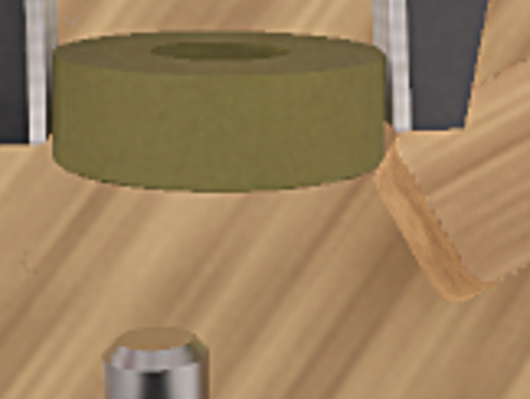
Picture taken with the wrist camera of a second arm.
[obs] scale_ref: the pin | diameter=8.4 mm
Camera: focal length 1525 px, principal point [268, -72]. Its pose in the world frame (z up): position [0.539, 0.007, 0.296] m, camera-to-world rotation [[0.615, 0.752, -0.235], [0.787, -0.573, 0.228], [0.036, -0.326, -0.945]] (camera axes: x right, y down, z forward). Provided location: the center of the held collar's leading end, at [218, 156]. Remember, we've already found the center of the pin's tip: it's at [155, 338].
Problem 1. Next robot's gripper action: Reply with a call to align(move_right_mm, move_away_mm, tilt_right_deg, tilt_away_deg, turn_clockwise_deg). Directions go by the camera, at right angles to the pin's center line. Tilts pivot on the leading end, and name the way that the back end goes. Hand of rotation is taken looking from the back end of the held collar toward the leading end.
align(-5.6, -11.4, -2, 0, 0)
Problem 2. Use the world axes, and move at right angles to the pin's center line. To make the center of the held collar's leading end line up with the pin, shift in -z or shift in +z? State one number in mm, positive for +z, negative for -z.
+10.6
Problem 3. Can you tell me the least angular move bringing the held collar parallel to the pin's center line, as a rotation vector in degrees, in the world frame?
[0, -1, 2]
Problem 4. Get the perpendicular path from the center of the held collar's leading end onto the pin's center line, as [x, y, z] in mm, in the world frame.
[0.2, -6.9, 10.6]
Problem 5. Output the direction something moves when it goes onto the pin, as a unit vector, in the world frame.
[0.76, -0.54, -0.37]
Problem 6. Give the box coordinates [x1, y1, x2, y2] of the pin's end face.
[115, 326, 194, 351]
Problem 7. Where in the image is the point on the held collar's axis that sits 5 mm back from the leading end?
[219, 97]
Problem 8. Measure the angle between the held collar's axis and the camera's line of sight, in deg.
78 degrees
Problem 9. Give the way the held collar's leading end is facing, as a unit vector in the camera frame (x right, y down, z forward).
[-0.01, 1.00, 0.05]
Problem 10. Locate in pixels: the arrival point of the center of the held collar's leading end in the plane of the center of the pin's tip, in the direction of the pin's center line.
[222, 293]
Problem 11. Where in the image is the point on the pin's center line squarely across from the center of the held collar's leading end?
[150, 187]
